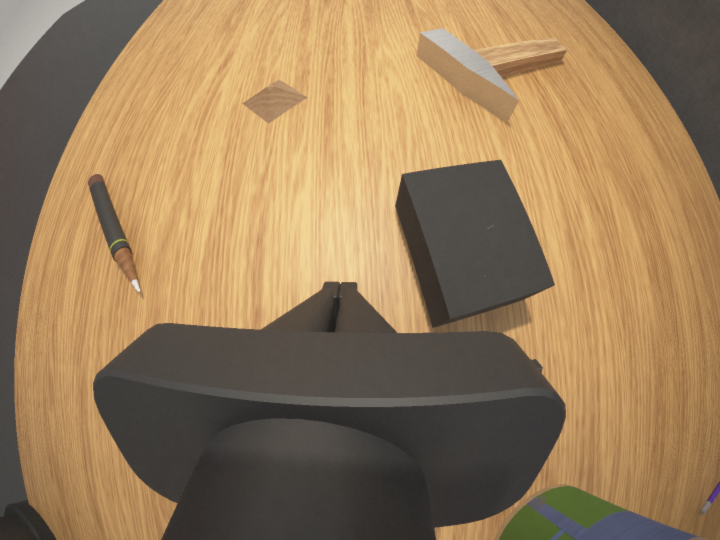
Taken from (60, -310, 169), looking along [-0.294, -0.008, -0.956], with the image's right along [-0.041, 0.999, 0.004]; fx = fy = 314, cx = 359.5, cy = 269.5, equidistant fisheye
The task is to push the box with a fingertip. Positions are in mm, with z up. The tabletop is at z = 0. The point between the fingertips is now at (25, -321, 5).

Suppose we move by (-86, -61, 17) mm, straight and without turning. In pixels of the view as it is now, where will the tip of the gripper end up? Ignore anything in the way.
(250, 148)

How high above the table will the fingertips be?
23 mm

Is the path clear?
Yes

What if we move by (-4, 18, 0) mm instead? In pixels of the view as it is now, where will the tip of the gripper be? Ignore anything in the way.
(374, 291)

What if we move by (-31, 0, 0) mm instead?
(343, 243)
